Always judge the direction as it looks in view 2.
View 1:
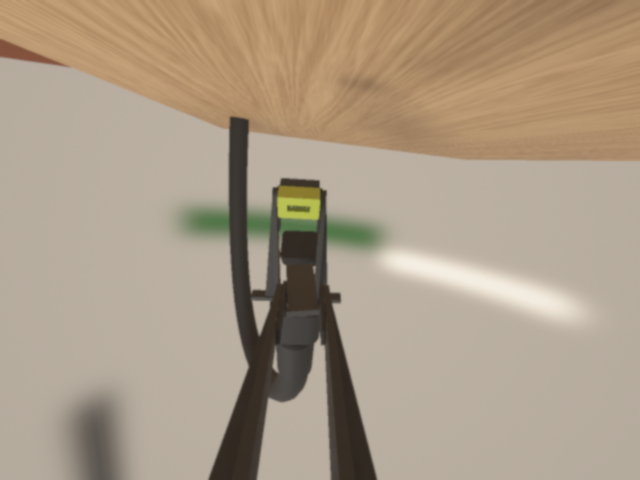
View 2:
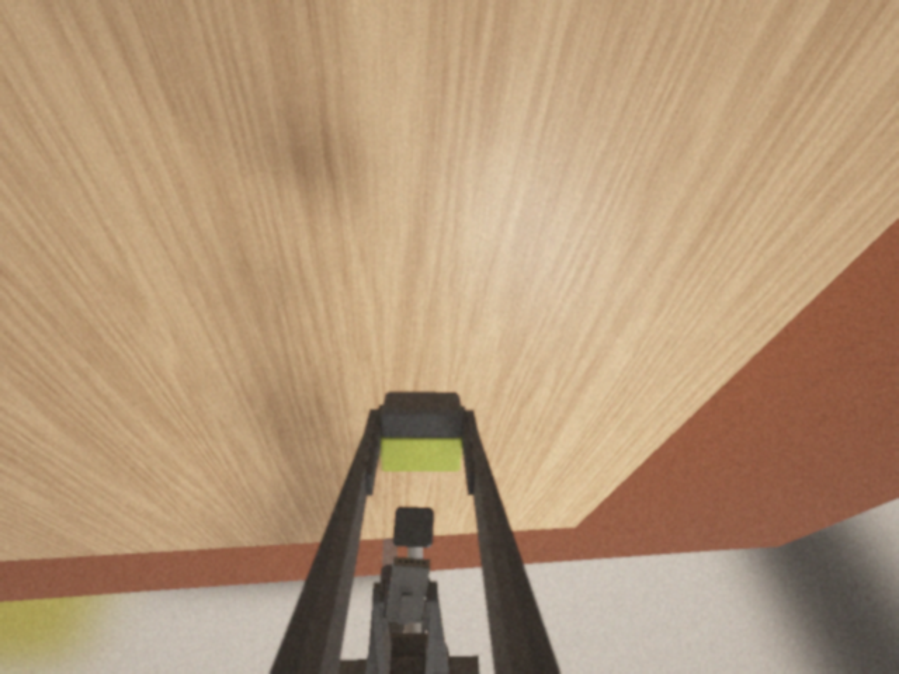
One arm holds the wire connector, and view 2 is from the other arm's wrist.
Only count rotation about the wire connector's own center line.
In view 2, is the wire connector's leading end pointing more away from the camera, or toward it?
Toward
